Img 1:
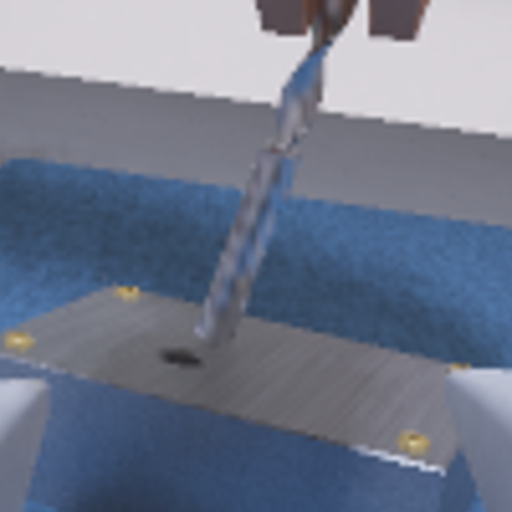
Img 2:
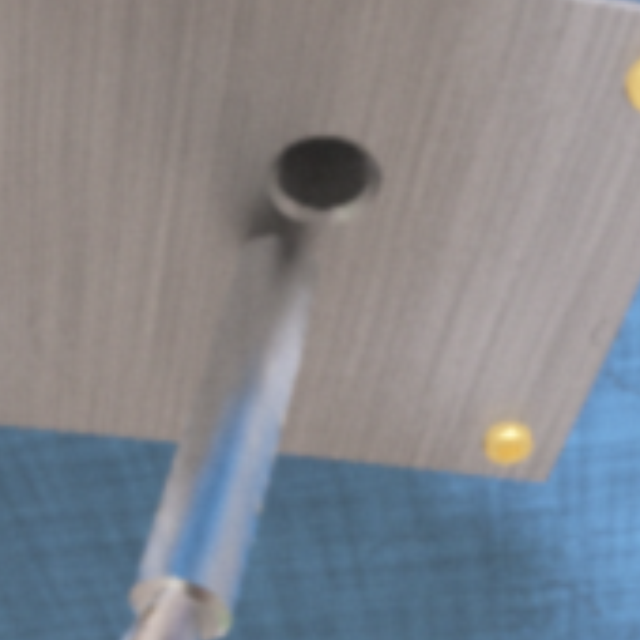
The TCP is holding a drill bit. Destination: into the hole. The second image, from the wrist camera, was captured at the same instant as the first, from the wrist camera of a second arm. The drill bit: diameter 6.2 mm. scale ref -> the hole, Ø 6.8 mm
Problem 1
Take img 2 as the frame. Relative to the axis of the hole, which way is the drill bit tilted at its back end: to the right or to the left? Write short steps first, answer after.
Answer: Leading end at x=279, y=263
30 mm back along its center line: x=187, y=585
If it were straight, that would be at x=288, y=602
The difference has a component of 100.0 px to the left
At about 16.62 px/mm, that's 100.0 / 16.62 = 6.0 mm
Its back end leans asin(6.0 / 30) = 12° that way, so its leading end points to the right
So: Left
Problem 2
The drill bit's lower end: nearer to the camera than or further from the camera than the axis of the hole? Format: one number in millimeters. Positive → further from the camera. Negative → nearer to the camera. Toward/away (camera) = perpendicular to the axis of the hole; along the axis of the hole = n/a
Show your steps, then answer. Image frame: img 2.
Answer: Img 2: leading end at x=279, y=263, hole at x=324, y=180
Img 1: leading end at x=212, y=339, hole at x=182, y=356
Let g be the gap along the axis, d the offset away from img 2's camera, and s the offset to the right in img 2
s ≈ -3.6 mm
In img 2 it looks 5.8 mm out along the axis: 0.63 g + 0.78 d + 0.02 s = 5.8
In img 1 it looks 3.4 mm out along the axis: 0.95 g + 0.3 d + 0.04 s = 3.4
Solving: g = 1.8 mm, d = 6.1 mm
So: +6.1
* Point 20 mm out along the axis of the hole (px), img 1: x=199, y=229
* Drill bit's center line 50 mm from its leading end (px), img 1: x=323, y=36
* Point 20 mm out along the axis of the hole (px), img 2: x=339, y=385
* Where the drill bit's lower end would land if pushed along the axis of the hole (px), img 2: x=279, y=248
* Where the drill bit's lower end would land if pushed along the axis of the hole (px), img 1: x=211, y=349
